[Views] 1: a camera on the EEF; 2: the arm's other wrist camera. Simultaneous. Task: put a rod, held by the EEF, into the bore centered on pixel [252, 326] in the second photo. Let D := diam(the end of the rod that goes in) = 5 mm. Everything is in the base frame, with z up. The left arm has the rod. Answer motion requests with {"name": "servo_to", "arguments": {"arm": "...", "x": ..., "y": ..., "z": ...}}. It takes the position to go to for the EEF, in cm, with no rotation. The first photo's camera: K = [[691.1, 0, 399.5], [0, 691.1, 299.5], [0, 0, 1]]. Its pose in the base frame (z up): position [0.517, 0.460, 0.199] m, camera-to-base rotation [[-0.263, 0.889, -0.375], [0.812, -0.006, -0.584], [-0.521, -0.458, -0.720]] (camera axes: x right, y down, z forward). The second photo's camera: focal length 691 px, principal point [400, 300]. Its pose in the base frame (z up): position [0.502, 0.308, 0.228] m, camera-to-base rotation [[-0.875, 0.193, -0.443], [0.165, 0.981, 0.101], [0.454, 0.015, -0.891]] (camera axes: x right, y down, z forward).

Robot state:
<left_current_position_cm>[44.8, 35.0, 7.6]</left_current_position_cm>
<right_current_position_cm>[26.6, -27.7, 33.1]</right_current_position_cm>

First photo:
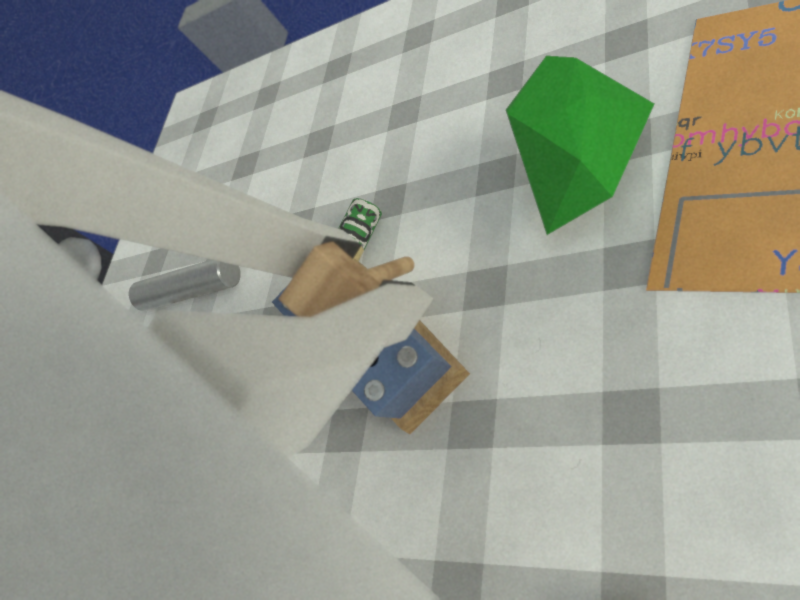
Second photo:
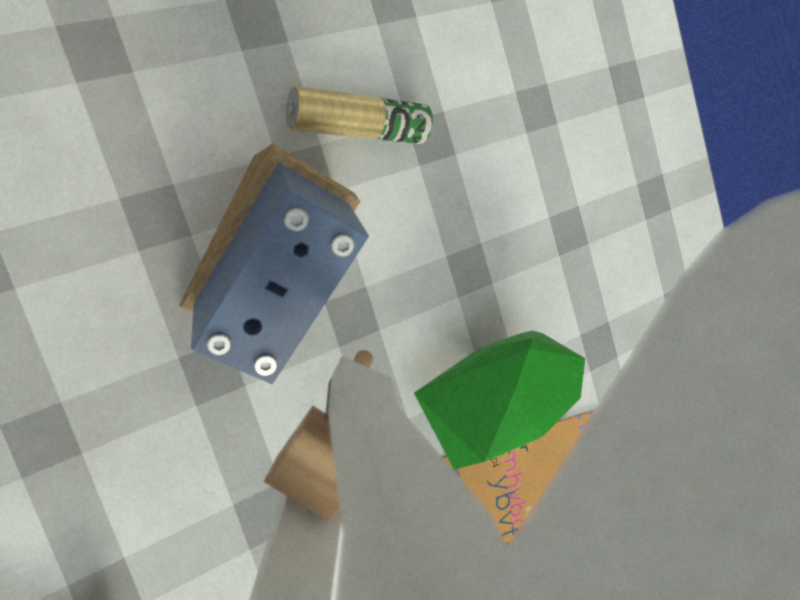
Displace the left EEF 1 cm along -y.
{"name": "servo_to", "arguments": {"arm": "left", "x": 44.8, "y": 34.0, "z": 7.6}}
